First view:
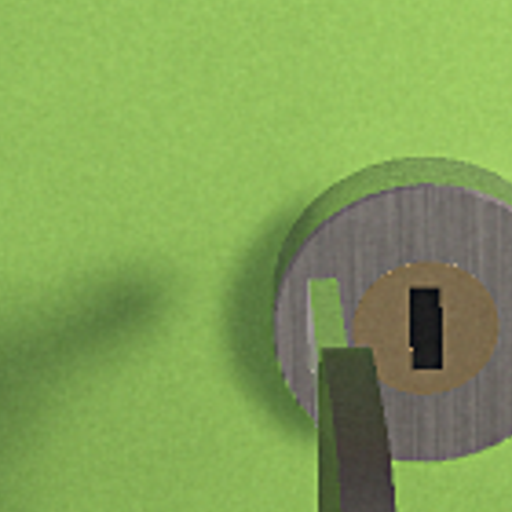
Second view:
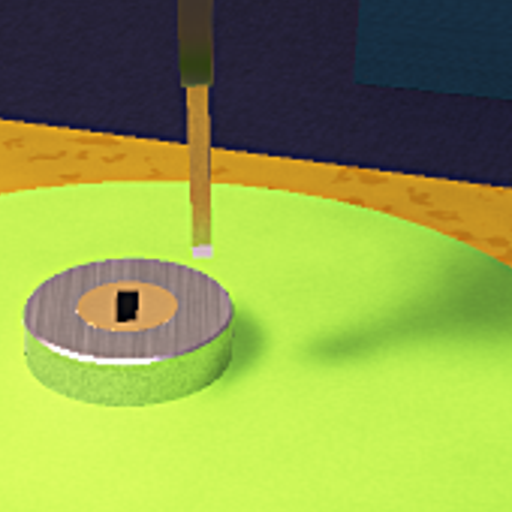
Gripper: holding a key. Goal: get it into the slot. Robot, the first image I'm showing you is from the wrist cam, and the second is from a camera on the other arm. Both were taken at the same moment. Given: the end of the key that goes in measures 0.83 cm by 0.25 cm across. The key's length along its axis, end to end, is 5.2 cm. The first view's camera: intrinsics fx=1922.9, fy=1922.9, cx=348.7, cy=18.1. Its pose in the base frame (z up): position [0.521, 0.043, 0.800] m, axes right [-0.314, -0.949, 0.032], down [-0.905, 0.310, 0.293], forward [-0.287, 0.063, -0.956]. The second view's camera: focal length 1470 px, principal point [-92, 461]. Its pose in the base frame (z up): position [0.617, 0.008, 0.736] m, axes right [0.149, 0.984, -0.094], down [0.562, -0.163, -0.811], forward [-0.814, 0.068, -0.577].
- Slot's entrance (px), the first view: [425, 328]
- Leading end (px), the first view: [320, 304]
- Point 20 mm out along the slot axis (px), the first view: [441, 430]
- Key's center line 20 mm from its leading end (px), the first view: [336, 425]
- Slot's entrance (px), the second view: [127, 306]
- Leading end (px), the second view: [202, 253]
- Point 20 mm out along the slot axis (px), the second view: [125, 178]
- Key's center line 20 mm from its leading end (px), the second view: [198, 107]
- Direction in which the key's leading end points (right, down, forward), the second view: [0.13, 0.84, 0.53]
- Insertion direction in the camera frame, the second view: [0.09, 0.81, 0.58]
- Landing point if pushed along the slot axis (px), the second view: [200, 338]
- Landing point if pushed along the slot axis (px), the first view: [318, 245]
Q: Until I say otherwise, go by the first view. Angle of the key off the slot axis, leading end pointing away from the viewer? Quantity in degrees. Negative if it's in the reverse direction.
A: -3.1
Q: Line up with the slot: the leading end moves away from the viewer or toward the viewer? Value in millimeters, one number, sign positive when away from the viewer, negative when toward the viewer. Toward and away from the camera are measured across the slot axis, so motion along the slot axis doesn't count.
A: 9.9
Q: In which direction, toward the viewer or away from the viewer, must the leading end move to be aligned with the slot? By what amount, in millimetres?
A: 9.9 mm away
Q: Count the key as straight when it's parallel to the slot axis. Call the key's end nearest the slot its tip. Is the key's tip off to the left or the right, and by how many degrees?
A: The left, 2.3°
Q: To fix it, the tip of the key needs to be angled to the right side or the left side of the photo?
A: It needs to be angled to the right side.
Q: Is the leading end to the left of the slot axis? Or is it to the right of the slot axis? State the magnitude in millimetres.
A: 9.6 mm left
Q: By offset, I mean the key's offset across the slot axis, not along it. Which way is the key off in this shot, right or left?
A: It's off to the left.
